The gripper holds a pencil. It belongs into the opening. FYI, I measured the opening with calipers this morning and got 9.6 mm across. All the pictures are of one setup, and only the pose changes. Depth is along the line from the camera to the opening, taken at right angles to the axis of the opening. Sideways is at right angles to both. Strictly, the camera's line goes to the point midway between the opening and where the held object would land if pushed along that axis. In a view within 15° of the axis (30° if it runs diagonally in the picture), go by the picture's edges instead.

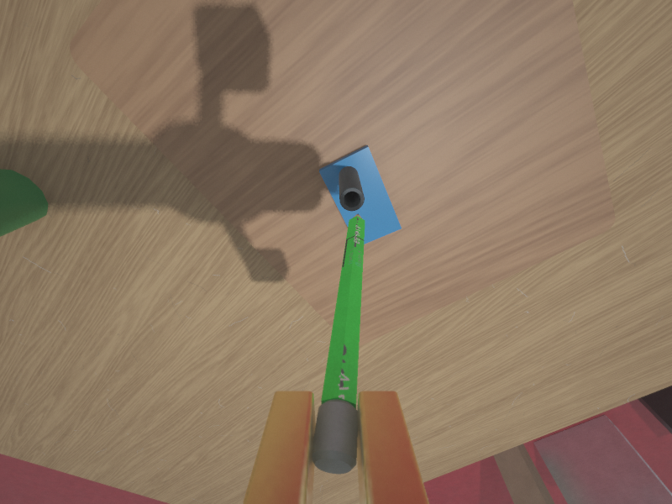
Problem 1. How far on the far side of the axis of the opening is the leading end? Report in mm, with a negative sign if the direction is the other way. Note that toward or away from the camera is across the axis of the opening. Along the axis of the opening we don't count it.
3
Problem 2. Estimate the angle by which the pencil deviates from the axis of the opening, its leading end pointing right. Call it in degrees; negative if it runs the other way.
7
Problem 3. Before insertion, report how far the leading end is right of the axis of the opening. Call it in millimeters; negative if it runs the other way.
2
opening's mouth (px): [352, 199]

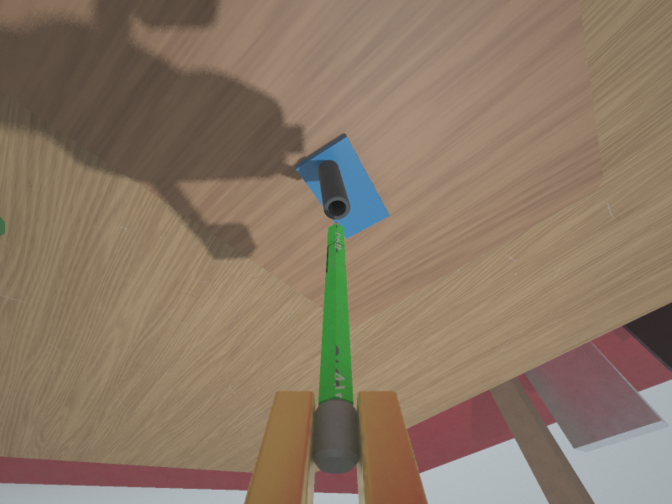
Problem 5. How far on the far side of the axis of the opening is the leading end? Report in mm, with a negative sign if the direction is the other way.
6
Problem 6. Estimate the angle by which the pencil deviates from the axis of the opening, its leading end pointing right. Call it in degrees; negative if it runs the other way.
5
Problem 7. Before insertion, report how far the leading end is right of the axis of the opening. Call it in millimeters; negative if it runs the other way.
-2
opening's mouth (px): [337, 208]

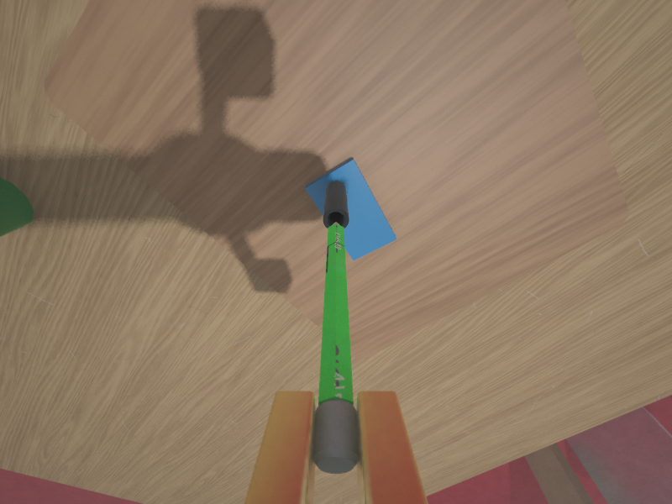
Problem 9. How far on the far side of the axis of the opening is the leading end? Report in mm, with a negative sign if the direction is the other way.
0
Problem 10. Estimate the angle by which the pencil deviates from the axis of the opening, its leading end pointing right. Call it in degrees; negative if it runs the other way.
0
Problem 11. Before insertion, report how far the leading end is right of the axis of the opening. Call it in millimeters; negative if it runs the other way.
0
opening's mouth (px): [335, 220]

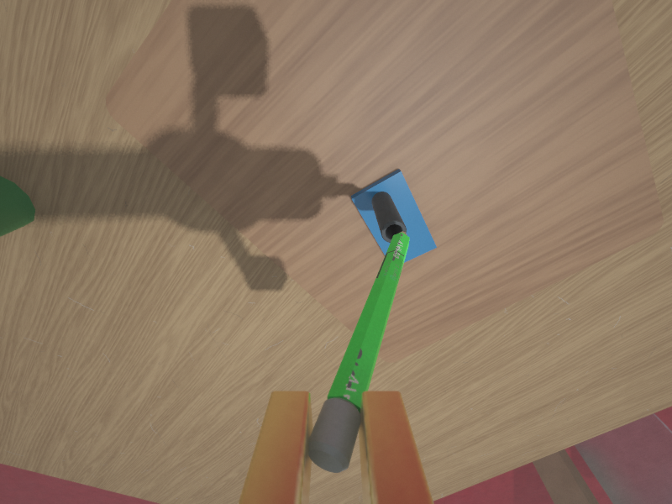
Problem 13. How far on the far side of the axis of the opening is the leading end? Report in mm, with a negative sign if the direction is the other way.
-4
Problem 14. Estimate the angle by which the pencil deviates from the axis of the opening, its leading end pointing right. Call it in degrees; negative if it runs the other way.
17
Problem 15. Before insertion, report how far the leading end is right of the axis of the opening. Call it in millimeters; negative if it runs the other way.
5
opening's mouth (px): [393, 232]

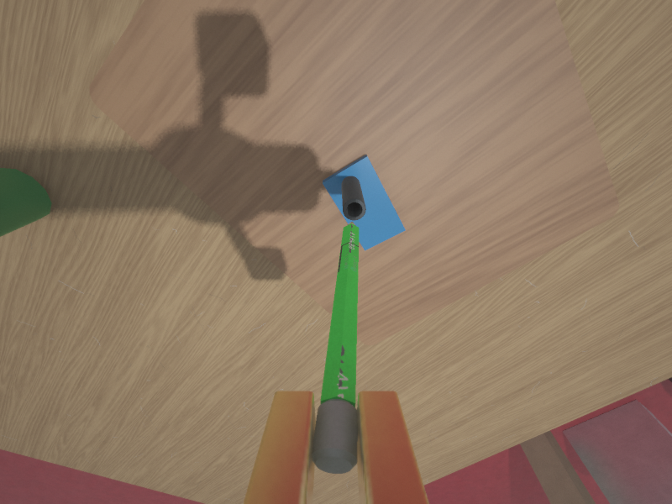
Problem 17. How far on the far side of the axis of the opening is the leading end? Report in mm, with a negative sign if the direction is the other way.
-3
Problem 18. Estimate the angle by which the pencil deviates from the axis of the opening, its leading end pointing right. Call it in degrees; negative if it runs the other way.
5
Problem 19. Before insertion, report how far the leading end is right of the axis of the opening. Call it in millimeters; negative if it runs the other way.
-2
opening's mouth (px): [354, 209]

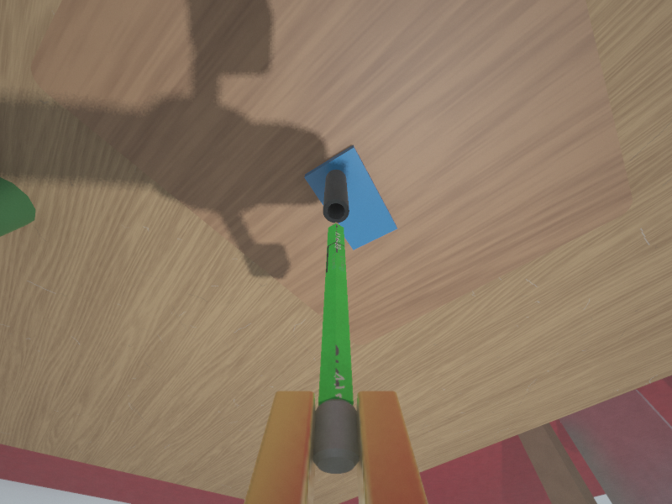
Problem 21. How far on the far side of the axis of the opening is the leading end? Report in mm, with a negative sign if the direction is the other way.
5
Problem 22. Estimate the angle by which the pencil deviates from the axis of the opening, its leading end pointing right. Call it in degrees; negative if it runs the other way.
0
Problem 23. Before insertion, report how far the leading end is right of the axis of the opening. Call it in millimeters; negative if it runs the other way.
0
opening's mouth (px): [336, 211]
